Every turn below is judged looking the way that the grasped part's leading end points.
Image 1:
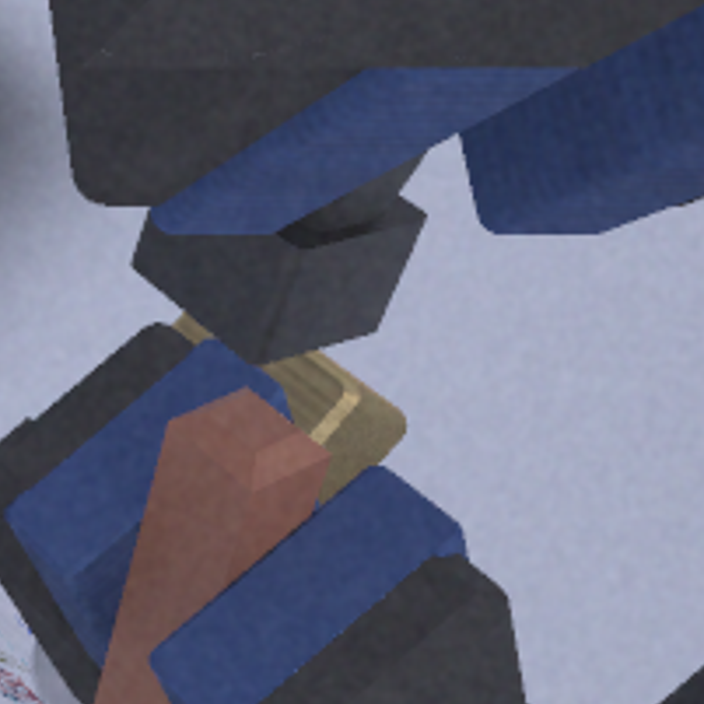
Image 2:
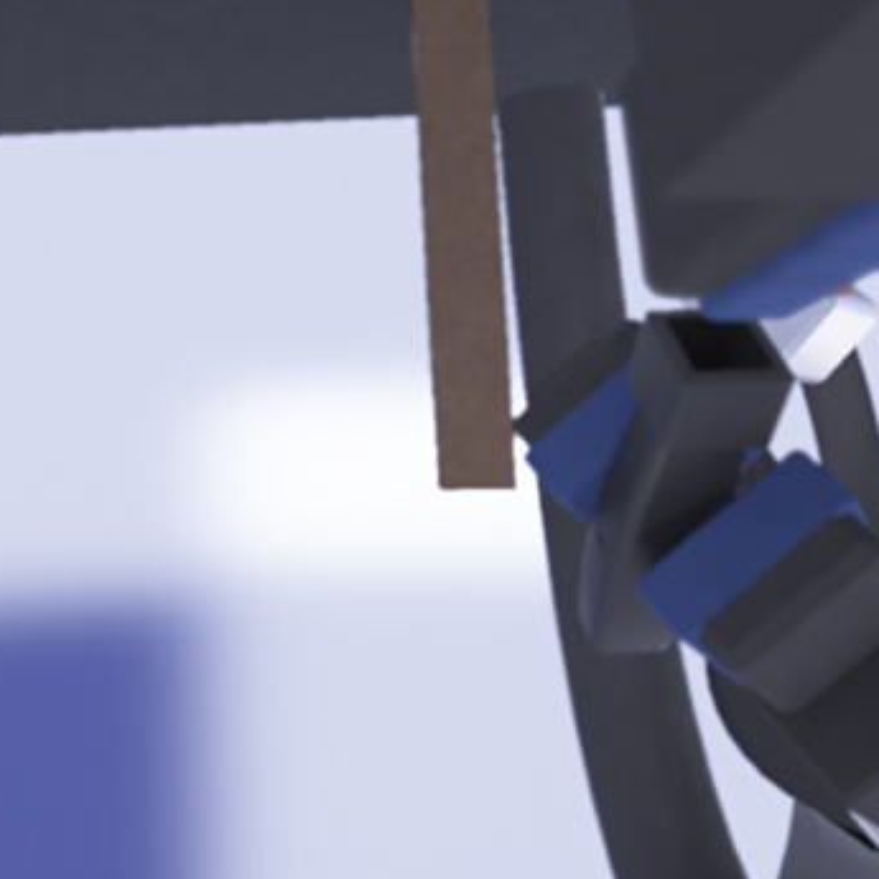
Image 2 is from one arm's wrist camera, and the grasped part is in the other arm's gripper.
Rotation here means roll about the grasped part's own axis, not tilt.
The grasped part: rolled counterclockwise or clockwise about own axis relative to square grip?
Counterclockwise
